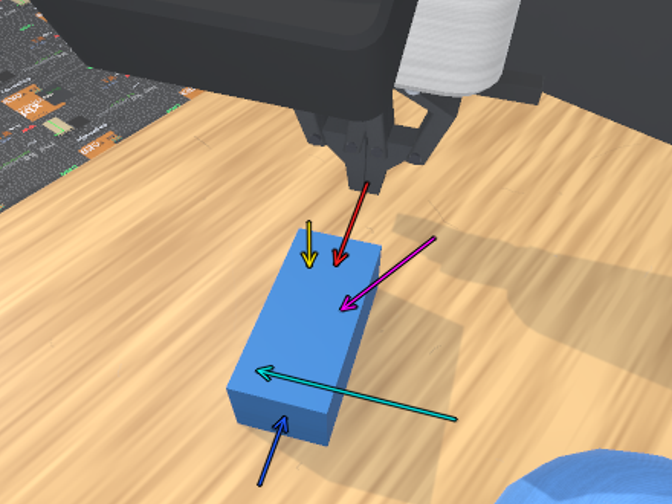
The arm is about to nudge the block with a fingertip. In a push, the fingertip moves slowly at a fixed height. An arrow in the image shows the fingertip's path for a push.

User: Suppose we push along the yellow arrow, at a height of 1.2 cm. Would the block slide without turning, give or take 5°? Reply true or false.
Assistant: true
